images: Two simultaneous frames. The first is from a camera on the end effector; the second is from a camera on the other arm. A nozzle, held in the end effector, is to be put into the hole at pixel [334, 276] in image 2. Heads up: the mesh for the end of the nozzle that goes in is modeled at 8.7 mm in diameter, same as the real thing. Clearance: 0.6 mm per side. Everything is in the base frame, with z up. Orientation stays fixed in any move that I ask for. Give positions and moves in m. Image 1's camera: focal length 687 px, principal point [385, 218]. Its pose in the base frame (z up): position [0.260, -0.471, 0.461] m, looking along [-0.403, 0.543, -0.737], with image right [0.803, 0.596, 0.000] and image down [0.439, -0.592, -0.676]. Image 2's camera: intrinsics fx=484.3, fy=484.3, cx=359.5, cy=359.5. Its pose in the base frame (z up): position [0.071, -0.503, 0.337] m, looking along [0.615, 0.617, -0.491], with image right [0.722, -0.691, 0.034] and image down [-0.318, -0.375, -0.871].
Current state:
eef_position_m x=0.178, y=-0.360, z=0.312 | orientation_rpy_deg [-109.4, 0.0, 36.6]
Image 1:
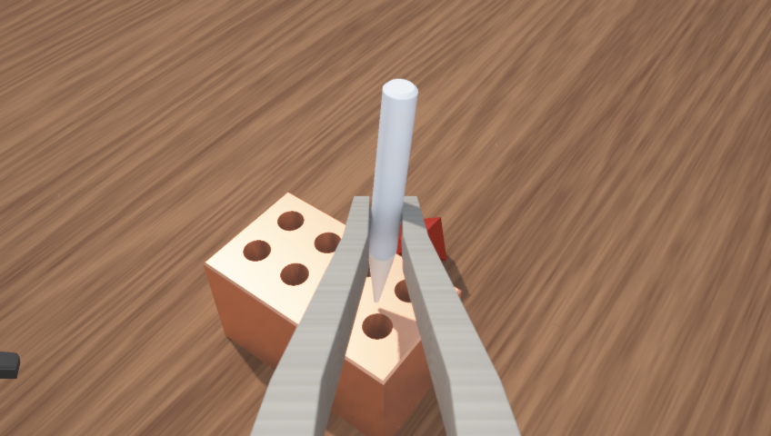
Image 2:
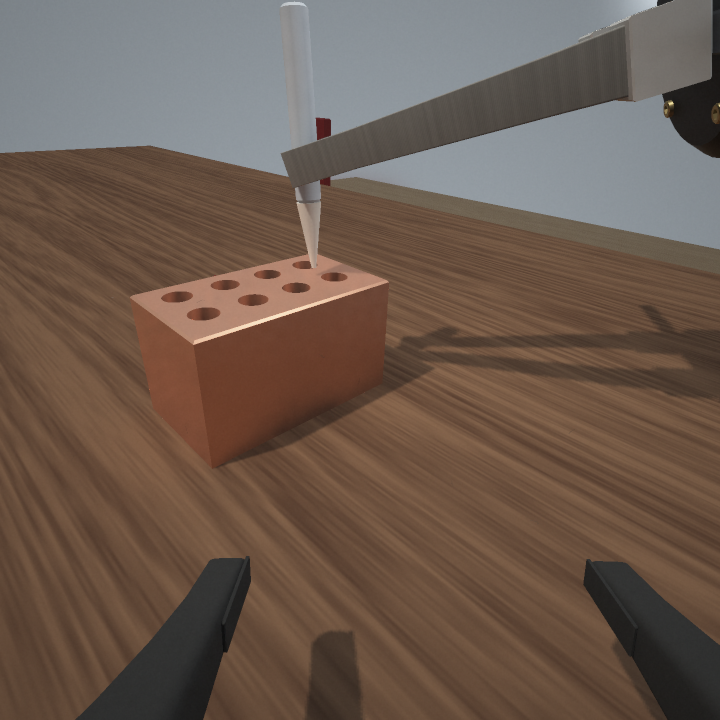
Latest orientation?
[-109.4, 0.0, 36.6]
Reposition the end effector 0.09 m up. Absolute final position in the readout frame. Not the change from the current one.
x=0.178, y=-0.360, z=0.402
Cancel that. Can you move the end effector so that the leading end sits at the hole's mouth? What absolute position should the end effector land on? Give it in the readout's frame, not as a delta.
x=0.183, y=-0.366, z=0.309
